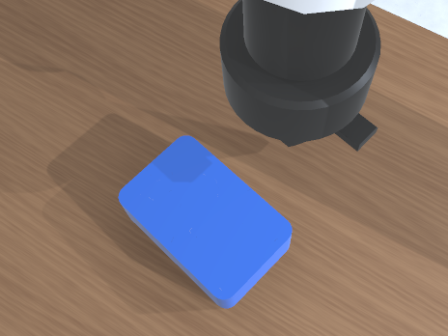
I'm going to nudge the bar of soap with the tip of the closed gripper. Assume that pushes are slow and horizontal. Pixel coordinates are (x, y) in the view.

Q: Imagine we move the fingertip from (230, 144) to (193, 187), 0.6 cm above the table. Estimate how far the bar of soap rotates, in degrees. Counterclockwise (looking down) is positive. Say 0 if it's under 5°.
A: 12
